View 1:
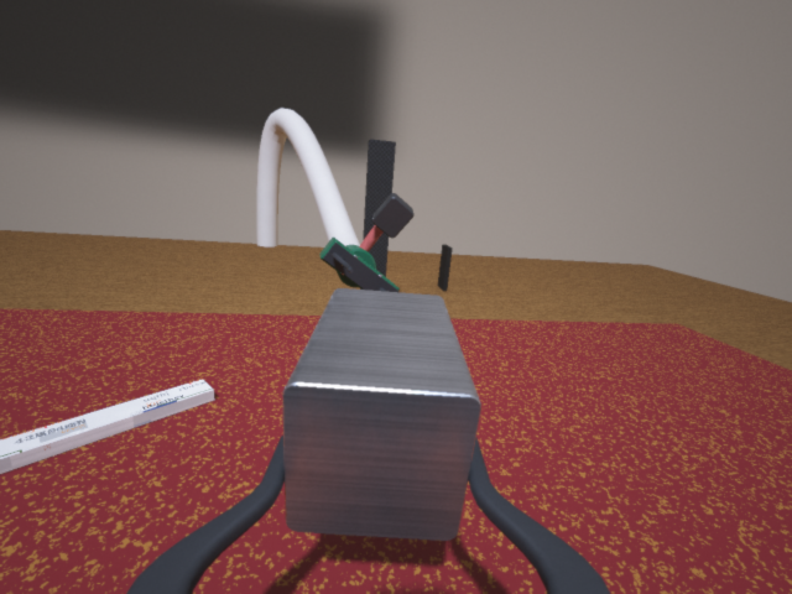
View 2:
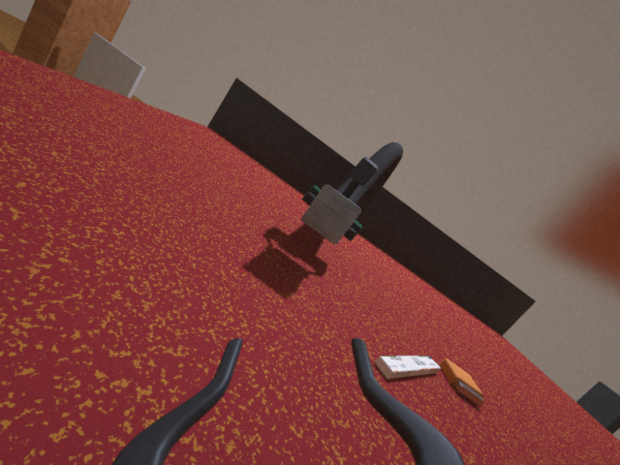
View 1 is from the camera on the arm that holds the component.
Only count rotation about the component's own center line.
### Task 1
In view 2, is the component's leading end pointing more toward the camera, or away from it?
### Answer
Toward

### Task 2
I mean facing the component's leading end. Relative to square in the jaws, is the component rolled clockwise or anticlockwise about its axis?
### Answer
Anticlockwise

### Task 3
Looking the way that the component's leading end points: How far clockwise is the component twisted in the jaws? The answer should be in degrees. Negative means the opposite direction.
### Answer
5
